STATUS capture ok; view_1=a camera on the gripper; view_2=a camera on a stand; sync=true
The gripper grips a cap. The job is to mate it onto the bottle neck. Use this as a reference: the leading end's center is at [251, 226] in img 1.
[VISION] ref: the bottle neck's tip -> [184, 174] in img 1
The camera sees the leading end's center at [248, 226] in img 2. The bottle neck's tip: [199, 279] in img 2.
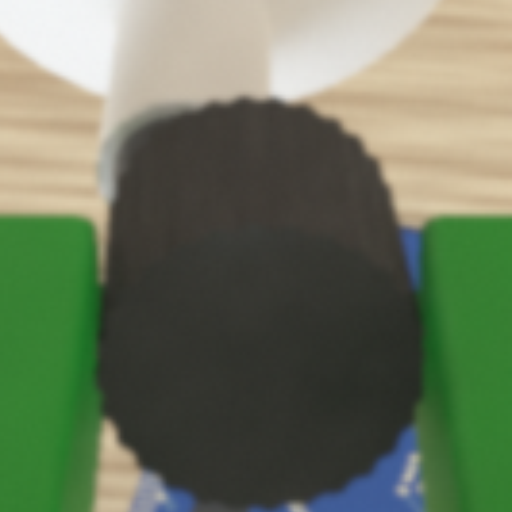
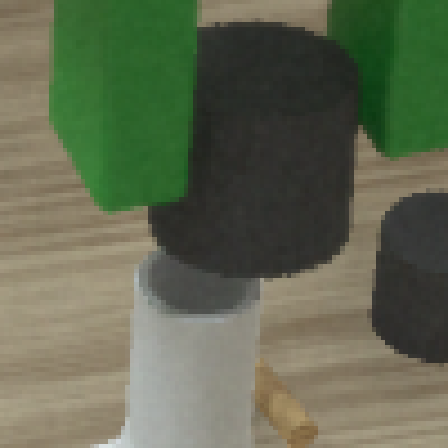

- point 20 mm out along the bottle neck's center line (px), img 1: [173, 368]
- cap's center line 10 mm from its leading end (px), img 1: [257, 304]
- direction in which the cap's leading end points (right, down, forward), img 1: [-0.04, -0.31, 0.95]
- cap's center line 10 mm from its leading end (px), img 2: [253, 136]
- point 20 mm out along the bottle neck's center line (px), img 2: [211, 118]
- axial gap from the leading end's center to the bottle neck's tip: 6 mm
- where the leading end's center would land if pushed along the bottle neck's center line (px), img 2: [244, 271]
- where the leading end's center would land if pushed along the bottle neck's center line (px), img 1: [251, 176]
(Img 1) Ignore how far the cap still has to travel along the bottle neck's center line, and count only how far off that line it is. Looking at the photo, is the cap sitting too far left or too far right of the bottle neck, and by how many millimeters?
Too far right, 5 mm
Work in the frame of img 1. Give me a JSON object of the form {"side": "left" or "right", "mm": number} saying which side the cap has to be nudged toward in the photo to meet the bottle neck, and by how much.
{"side": "left", "mm": 5}
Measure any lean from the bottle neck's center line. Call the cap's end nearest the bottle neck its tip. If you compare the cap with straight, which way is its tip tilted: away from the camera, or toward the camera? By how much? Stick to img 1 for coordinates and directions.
Away from the camera, 8 degrees
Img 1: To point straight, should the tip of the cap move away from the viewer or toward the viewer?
toward
